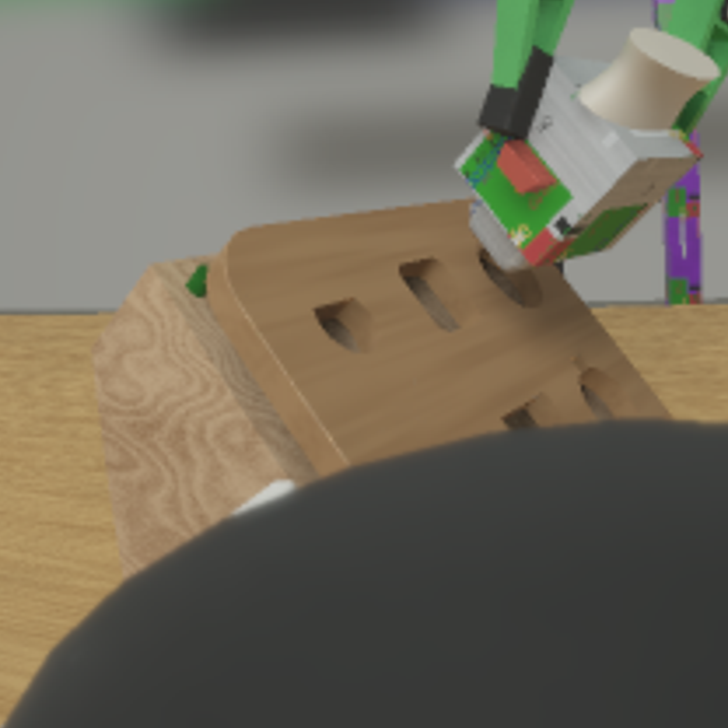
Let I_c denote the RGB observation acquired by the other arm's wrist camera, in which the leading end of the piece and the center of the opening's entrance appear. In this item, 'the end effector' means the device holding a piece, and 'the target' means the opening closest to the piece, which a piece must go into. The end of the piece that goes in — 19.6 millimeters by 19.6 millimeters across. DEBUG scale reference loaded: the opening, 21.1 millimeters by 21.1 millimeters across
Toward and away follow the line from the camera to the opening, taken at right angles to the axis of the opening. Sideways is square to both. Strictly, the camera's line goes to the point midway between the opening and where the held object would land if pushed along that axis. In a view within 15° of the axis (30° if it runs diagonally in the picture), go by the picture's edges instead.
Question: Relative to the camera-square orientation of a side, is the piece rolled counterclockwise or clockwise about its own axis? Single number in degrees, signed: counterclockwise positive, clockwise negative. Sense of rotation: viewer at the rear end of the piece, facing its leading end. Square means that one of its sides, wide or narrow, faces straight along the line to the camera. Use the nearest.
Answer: -20
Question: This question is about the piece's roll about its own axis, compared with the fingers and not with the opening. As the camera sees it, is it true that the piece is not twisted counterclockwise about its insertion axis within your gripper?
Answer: No
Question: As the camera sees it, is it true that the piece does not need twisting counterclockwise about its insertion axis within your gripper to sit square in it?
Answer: Yes
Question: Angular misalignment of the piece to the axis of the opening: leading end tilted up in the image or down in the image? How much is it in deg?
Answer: Down, 3°
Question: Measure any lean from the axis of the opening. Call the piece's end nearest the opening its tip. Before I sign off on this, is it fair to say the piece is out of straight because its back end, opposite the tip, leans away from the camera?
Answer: No
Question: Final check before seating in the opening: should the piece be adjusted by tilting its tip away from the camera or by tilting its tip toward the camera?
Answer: It should be adjusted by tilting its tip 4° toward the camera.
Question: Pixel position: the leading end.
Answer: (504, 244)
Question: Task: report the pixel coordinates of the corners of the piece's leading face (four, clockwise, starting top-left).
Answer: (465, 222), (503, 216), (540, 265), (505, 273)
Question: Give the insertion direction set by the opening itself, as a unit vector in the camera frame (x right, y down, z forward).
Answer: [-0.61, 0.63, 0.49]
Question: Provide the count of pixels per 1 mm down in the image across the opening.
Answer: 4.0
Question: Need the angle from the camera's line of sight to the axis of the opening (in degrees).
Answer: 61°
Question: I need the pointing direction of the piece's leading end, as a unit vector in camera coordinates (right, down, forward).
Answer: [-0.54, 0.64, 0.55]
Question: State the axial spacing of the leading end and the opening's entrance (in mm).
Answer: 22.2 mm
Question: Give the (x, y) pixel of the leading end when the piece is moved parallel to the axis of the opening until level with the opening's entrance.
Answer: (445, 300)
